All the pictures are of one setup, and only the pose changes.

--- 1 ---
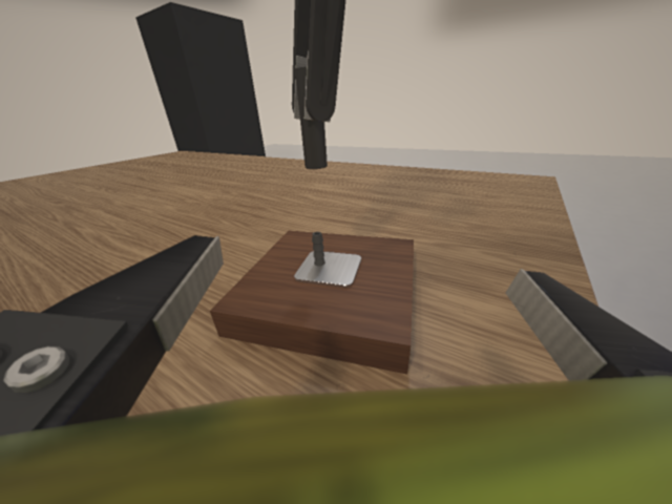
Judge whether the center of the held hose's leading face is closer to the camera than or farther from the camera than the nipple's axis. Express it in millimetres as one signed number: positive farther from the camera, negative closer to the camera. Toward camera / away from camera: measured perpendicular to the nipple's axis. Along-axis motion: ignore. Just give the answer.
3.6
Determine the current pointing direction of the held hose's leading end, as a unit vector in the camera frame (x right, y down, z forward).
[0.05, 0.88, 0.47]
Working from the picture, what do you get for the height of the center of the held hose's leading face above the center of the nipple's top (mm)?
43.9 mm

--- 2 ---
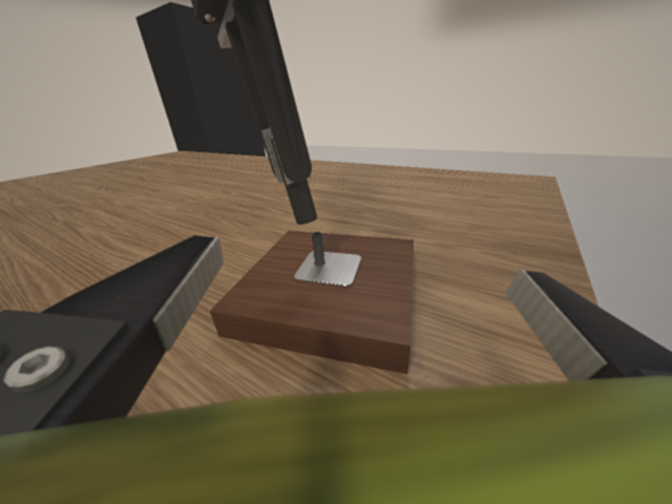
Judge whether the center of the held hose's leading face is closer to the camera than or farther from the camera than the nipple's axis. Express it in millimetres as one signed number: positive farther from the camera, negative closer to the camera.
-6.6
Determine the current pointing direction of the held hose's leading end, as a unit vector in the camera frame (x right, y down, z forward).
[0.23, 0.89, 0.39]
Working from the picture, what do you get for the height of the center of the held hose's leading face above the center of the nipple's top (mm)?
13.0 mm
